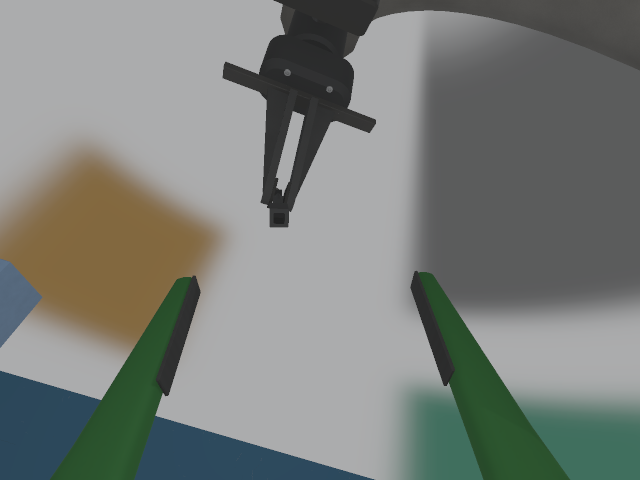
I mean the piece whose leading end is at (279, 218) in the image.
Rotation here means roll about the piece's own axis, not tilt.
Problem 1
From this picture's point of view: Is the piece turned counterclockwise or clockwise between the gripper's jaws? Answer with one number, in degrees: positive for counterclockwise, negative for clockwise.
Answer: +16
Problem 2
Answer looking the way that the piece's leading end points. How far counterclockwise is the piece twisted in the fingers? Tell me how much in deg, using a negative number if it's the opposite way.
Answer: -16
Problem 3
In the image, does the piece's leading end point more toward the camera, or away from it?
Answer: toward
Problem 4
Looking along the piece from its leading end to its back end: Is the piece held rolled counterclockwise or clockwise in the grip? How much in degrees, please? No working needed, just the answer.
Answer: 16° counterclockwise
